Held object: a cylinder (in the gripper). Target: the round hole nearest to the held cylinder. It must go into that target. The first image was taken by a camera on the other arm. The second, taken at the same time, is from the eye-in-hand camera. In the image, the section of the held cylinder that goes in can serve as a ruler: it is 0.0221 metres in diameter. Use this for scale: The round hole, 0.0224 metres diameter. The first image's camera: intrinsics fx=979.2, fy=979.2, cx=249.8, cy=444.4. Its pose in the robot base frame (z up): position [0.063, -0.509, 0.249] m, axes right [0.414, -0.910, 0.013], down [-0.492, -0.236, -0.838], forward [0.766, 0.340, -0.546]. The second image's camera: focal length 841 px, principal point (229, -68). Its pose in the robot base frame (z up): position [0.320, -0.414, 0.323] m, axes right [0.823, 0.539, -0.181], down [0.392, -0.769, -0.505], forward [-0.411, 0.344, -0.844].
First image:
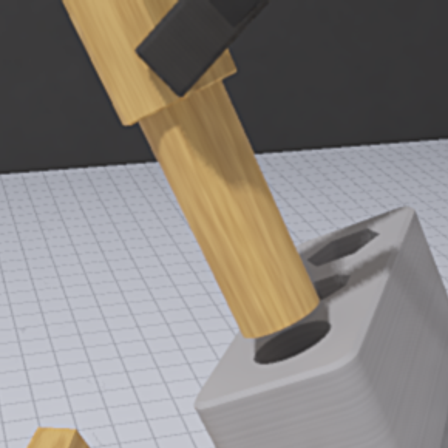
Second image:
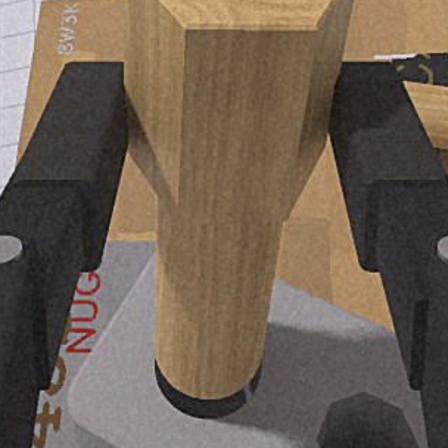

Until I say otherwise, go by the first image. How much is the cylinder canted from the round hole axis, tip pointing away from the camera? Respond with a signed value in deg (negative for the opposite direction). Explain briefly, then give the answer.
If it were straight, the cylinder would be seen about 73° from end-on
It's seen about 75° from end-on
Its tail end leans 75 - 73 = 2° further from the camera, so its tip points nearer to the camera
So: -2
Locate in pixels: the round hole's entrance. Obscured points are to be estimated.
(292, 342)
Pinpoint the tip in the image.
(280, 317)
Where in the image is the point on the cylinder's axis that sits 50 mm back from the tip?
(196, 136)
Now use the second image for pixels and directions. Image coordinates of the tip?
(208, 343)
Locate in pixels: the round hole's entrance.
(208, 362)
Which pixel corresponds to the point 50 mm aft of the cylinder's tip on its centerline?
(222, 186)
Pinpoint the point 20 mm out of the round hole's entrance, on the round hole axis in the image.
(208, 309)
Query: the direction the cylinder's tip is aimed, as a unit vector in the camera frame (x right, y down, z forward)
[-0.06, 0.81, 0.58]
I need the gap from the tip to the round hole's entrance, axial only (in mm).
7.5 mm
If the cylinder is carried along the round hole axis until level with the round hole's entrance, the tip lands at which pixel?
(208, 362)
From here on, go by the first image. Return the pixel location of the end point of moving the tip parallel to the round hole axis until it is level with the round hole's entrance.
(292, 342)
